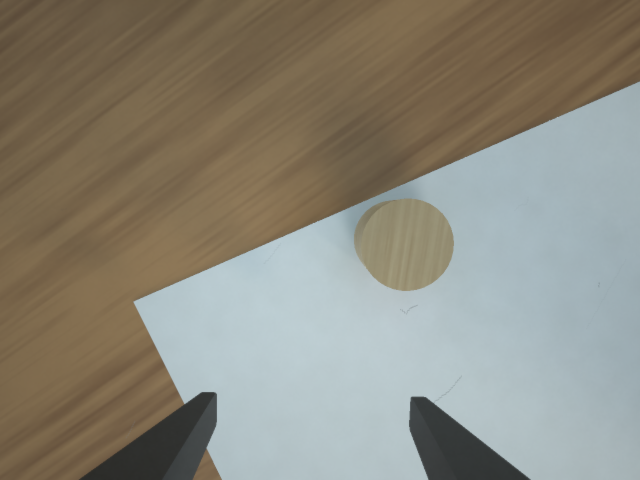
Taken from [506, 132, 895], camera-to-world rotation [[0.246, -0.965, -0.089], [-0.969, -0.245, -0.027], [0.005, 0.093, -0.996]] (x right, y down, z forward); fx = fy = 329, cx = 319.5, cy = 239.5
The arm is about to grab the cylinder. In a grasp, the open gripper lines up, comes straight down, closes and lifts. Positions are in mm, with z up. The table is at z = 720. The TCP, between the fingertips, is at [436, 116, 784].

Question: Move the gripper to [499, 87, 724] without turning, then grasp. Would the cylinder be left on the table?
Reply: No.

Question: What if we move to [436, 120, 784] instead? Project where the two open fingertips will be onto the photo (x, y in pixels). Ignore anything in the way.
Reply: [204, 404] and [397, 408]

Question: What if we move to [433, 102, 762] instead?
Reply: [263, 390] and [424, 393]
